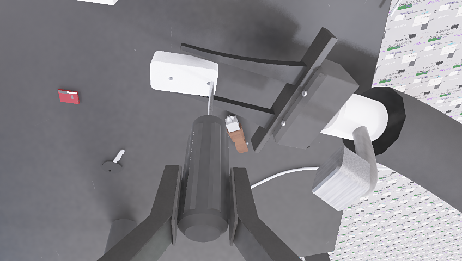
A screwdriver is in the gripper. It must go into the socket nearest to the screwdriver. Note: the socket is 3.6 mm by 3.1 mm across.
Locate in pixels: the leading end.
x=211, y=82

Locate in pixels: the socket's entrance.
x=209, y=83

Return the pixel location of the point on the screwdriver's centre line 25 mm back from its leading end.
x=210, y=102

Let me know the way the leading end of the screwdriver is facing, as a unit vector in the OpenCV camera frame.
[-0.02, -0.66, 0.75]

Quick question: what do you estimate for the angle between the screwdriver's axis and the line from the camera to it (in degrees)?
30.8

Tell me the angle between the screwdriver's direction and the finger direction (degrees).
4.3

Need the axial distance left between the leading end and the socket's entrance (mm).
0.5

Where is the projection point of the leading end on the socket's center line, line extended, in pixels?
x=209, y=84

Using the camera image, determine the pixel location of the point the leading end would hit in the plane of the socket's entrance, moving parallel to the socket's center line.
x=211, y=82

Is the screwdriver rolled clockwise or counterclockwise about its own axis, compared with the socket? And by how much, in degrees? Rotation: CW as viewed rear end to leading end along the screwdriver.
Unclear from this view: somewhere between 45.0° clockwise and 21.0° counterclockwise. I'd look again from closer, or from another side.

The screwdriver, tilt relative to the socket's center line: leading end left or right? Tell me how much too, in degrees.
1.1° right

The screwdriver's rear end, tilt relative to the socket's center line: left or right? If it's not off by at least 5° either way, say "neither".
neither

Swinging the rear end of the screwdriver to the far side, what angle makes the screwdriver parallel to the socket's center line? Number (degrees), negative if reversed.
1.4
